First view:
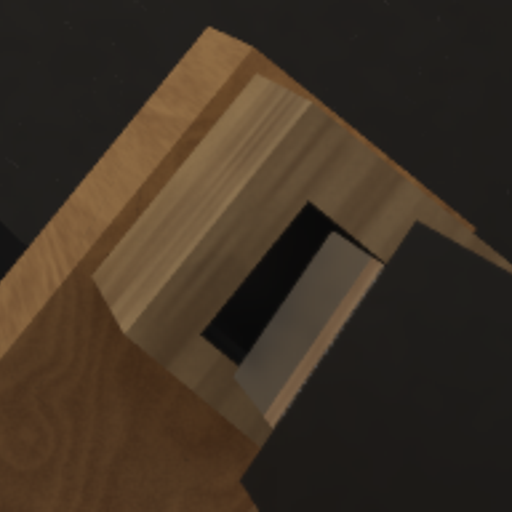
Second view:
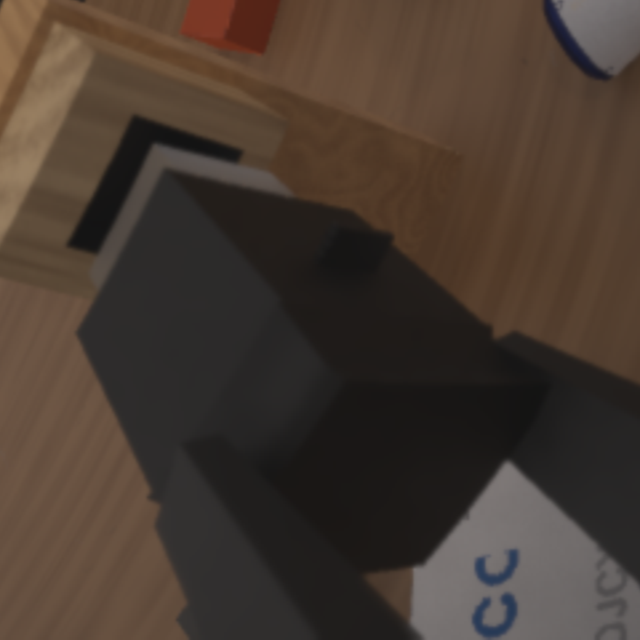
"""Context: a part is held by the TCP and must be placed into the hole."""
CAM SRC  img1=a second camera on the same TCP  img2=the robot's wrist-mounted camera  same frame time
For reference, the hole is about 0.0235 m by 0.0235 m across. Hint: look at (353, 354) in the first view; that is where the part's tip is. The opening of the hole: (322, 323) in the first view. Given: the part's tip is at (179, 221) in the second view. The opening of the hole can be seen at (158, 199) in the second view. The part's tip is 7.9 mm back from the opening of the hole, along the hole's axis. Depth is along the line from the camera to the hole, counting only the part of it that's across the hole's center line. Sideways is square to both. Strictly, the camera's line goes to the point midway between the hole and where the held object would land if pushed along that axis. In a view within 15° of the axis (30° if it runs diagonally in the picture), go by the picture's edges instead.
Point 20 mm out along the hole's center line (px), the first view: (413, 413)

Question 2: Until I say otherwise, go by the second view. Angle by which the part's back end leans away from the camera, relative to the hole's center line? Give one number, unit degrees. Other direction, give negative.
-1
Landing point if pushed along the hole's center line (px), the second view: (157, 199)
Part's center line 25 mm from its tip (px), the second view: (251, 310)
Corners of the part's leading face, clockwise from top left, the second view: (153, 145), (262, 172), (201, 288), (91, 268)

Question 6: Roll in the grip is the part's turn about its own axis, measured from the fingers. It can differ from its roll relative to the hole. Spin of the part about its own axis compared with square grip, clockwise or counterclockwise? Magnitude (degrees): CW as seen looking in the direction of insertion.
Clockwise, 18°
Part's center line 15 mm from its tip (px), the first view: (425, 420)

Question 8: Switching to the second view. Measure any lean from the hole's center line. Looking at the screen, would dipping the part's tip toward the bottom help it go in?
Yes

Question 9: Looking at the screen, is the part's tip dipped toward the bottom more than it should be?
No
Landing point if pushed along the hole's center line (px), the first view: (321, 323)

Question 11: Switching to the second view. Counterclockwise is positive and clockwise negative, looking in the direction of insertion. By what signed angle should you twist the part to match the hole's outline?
-3°
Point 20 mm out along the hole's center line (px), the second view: (216, 257)

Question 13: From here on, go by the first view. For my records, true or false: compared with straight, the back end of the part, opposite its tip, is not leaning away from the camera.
True

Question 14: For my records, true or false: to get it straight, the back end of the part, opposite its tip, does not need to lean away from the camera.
False
